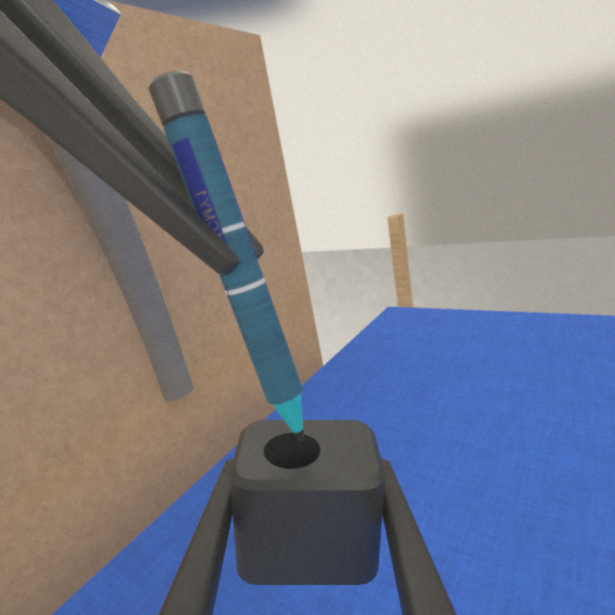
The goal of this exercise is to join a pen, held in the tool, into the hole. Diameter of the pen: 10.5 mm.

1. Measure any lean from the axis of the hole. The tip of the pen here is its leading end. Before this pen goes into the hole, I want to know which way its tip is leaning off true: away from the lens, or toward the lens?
Toward the lens

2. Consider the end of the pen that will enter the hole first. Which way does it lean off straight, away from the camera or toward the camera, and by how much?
Toward the camera, 4°

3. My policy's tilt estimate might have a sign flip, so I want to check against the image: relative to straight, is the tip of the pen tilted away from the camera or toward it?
The tip is tilted toward the camera.

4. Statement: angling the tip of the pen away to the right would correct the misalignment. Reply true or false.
false

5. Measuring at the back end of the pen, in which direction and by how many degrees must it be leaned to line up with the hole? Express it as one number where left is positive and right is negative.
-18°

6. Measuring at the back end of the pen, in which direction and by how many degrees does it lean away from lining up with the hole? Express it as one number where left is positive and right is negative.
+18°

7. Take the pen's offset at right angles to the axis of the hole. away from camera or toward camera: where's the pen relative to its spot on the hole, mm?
toward camera, 0.9 mm

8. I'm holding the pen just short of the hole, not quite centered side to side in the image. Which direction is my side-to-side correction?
Leftward.

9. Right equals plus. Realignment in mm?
-2.8 mm
